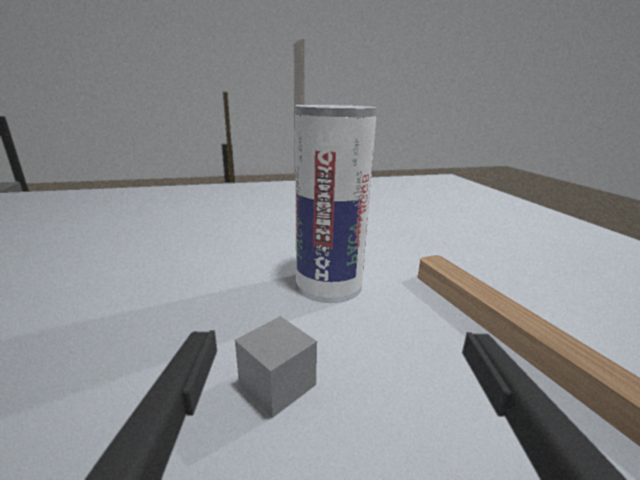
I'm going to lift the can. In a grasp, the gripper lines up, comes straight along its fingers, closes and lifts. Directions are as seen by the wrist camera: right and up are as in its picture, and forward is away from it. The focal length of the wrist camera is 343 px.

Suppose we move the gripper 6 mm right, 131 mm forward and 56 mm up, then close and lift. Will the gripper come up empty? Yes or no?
No

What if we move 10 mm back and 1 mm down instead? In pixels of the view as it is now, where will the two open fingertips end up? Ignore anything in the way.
(206, 352) and (477, 354)

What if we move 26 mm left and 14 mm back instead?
(111, 354) and (394, 356)

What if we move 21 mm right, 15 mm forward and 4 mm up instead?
(284, 317) and (501, 319)

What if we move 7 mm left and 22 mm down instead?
(195, 407) and (442, 408)

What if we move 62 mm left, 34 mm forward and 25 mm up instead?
(94, 258) and (286, 261)

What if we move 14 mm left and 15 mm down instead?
(173, 387) and (420, 388)
